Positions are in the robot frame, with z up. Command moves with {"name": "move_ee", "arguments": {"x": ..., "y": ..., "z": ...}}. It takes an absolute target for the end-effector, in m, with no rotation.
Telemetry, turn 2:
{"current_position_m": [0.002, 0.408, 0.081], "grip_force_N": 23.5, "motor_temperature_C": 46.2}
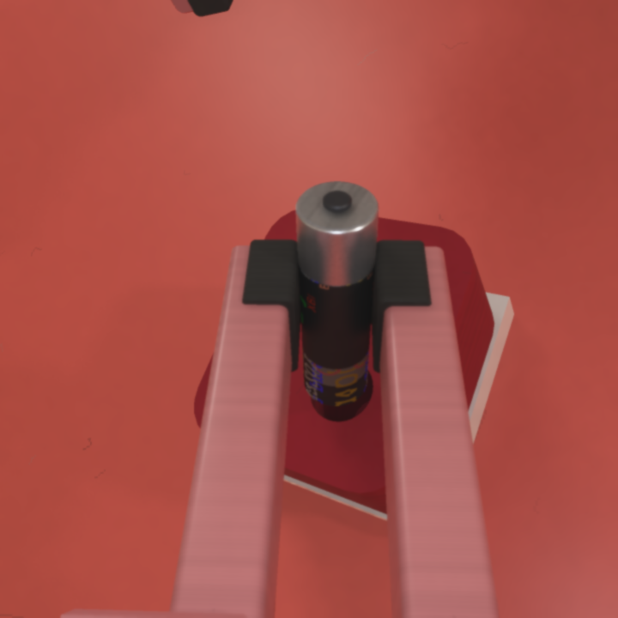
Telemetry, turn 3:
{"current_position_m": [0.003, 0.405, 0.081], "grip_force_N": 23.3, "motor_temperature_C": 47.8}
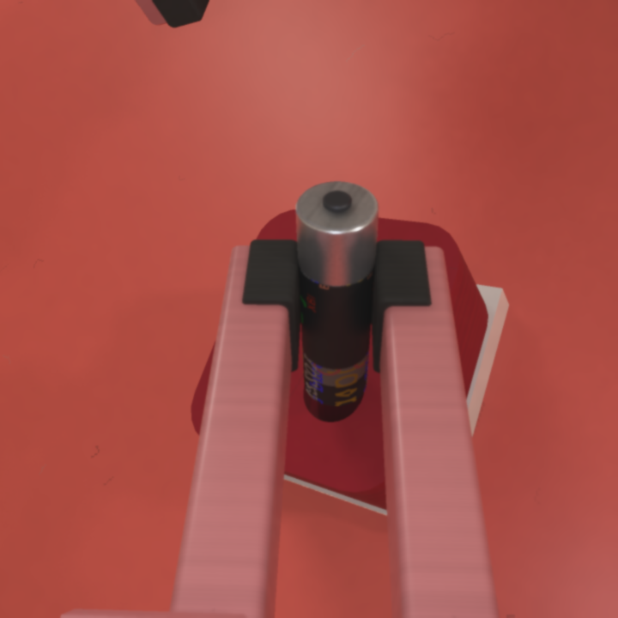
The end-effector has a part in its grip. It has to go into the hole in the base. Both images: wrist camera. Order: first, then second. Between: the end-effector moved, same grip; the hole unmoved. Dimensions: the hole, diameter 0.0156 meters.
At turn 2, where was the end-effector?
[0.002, 0.408, 0.081]
